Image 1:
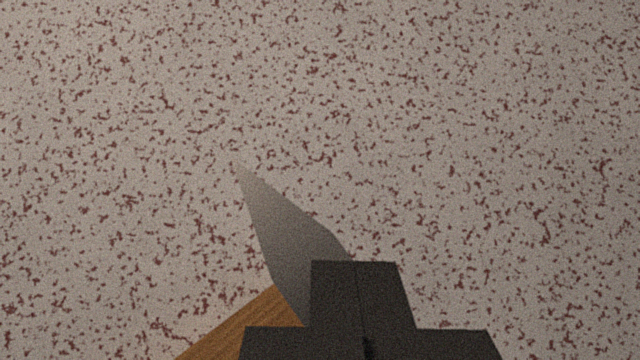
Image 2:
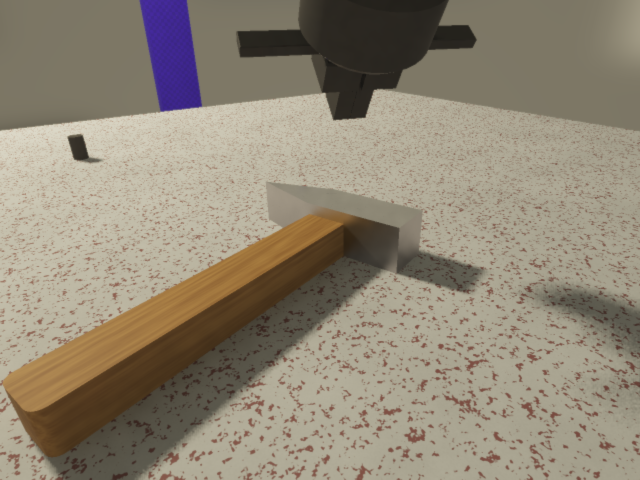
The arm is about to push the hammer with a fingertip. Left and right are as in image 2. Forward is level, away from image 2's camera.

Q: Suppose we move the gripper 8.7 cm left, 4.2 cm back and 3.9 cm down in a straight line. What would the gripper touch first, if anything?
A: Nothing
